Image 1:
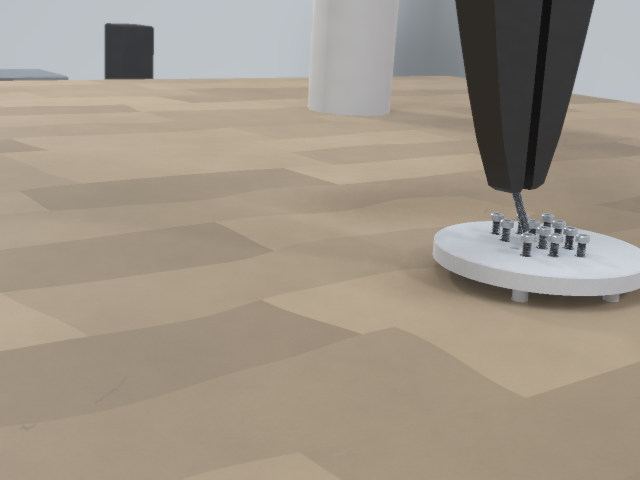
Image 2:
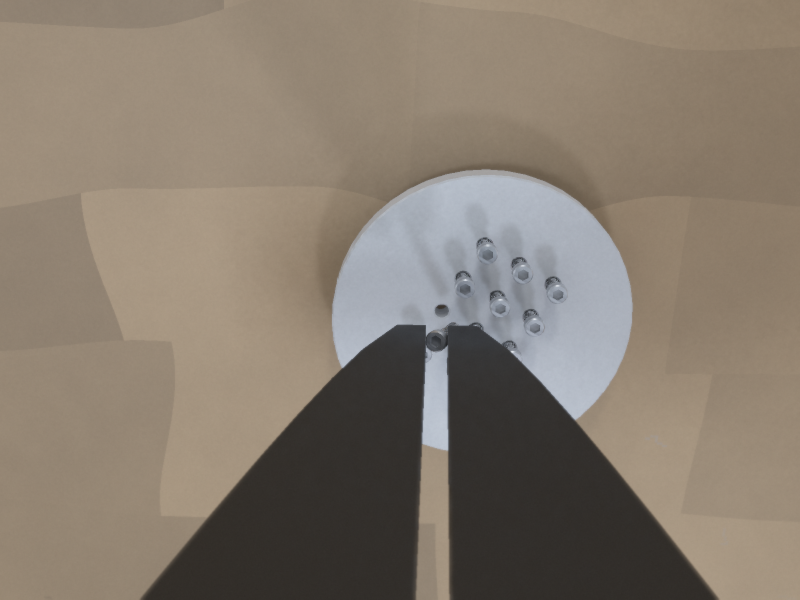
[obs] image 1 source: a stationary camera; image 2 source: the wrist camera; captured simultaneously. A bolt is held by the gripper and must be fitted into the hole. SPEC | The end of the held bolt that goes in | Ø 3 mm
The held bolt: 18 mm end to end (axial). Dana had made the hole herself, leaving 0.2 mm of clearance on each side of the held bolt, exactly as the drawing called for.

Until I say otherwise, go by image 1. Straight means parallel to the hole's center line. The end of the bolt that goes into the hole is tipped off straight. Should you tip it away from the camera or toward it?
toward
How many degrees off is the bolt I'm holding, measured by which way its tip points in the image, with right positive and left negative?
20°
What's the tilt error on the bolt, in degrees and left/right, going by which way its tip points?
20° right
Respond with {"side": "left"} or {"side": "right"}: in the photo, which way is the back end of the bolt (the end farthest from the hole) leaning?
{"side": "left"}
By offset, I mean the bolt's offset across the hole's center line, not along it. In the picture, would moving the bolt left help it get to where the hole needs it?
Yes
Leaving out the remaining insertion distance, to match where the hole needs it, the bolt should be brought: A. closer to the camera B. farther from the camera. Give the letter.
A
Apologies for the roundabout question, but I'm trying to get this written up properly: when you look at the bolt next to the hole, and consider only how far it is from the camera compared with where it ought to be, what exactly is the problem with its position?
It's too far from the camera
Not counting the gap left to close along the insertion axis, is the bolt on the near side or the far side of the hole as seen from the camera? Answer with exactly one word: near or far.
far
